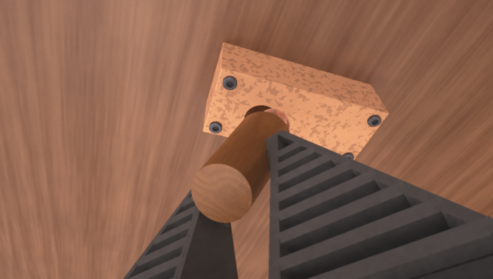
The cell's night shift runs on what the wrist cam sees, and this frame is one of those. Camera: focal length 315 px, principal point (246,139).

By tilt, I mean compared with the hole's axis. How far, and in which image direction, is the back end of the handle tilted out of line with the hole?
12° to the left
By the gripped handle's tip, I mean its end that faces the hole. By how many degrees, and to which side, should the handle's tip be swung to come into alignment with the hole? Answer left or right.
12 degrees, left
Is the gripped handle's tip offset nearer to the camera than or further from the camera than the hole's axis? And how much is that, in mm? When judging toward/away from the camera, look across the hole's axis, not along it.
nearer, 3.3 mm
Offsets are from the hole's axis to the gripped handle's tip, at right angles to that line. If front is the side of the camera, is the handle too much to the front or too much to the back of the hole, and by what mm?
Too much to the front, 3.3 mm.
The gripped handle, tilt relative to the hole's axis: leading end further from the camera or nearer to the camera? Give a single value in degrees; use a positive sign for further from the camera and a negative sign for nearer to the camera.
+27
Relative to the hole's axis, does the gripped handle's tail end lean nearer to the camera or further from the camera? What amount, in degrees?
nearer, 27 degrees
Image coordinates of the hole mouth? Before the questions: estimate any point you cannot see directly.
(260,118)
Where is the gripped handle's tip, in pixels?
(273,125)
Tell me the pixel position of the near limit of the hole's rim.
(258,105)
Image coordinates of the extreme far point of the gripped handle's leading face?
(273,140)
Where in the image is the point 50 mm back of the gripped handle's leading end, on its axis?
(246,160)
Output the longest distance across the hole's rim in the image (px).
33 px
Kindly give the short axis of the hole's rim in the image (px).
26 px
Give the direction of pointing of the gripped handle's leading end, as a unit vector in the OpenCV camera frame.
[0.25, -0.26, 0.93]
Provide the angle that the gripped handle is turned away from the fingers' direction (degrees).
29 degrees
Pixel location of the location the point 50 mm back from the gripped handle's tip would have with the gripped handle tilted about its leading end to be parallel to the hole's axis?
(285,215)
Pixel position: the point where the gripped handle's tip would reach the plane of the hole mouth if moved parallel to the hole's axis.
(271,112)
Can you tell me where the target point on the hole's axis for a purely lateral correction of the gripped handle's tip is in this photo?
(261,132)
